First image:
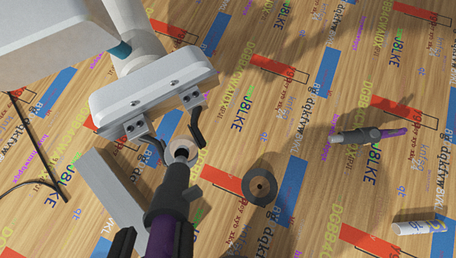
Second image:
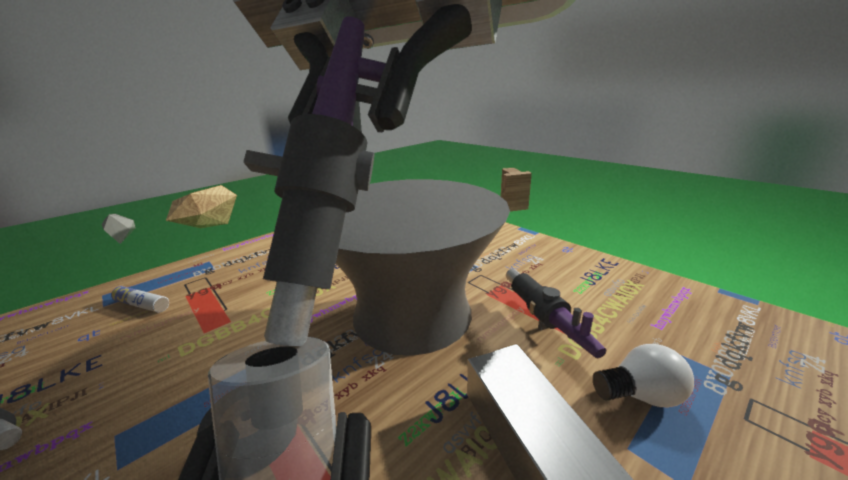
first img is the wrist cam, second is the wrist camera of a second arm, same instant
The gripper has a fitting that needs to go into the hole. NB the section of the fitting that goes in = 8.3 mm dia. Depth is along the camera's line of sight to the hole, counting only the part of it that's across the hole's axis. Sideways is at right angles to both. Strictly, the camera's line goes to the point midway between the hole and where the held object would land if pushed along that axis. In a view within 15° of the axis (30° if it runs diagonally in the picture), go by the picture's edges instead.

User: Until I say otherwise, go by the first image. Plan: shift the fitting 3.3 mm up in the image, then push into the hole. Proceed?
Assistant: Not yet. Swing the fitting's back end 4° right and 20° up in the image, pivoting on its tip. Then make that move, and slide it straight in.
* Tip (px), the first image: [181, 160]
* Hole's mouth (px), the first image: [181, 155]
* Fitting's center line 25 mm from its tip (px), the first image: [174, 187]
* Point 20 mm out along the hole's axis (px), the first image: [178, 162]
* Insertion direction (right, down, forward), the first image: [-0.16, -0.05, 0.99]
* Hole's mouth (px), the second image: [272, 356]
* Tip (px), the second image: [284, 342]
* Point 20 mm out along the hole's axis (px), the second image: [261, 254]
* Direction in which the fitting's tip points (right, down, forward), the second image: [-0.14, 0.97, -0.22]
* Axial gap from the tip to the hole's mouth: 1.4 mm
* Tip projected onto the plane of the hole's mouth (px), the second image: [285, 349]
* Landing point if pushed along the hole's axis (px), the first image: [181, 160]
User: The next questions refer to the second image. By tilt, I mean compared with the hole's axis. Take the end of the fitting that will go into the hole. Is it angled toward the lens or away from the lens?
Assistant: Toward the lens
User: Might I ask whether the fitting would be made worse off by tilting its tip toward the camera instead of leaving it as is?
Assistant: Yes
